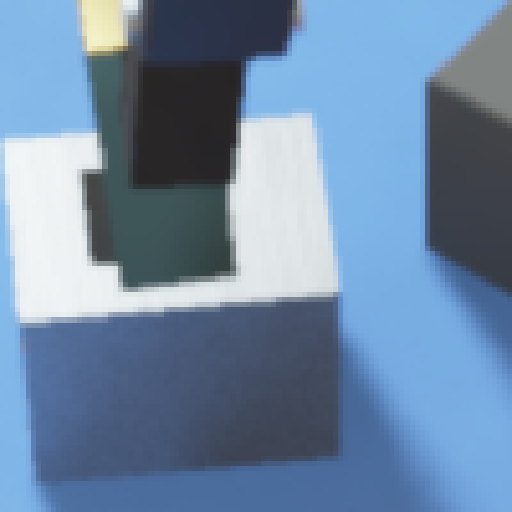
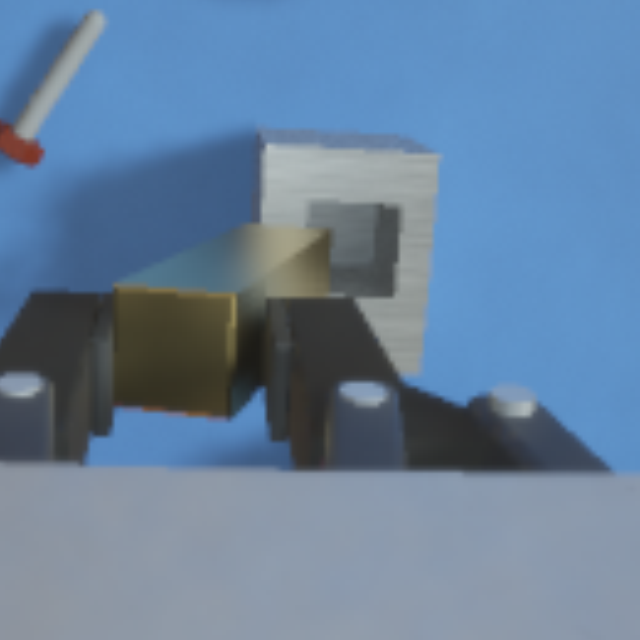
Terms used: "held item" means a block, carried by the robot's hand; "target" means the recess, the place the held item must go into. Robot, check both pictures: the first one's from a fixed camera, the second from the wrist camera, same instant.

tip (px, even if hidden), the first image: x=172, y=233
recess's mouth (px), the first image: x=149, y=212
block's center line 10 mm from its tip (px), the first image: x=167, y=199
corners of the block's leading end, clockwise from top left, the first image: x=110, y=191, x=219, y=177, x=233, y=276, x=123, y=290
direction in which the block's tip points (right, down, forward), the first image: [0.09, 0.46, 0.88]
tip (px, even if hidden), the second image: x=287, y=269
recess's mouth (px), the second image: x=351, y=250
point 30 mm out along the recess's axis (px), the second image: x=377, y=289
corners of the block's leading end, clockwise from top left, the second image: x=249, y=225, x=329, y=231, x=325, y=313, x=246, y=306
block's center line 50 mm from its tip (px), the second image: x=208, y=325
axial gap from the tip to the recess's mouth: 9.2 mm
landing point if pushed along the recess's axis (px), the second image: x=283, y=258
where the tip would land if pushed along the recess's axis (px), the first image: x=174, y=281
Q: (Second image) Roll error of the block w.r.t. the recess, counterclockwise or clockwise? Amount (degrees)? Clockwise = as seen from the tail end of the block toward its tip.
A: counterclockwise, 1.0°
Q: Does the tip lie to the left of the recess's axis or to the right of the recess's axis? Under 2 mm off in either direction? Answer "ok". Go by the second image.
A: left
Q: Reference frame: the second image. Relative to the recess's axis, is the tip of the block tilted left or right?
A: right
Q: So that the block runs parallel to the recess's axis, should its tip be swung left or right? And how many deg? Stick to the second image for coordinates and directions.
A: left, 16.3°
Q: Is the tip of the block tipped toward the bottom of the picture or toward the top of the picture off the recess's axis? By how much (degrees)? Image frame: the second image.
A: down, 3.4°
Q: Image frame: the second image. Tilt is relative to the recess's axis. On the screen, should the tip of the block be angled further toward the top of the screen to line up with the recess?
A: Yes
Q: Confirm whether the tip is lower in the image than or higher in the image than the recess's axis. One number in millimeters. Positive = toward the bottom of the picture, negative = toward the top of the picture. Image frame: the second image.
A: 1.6
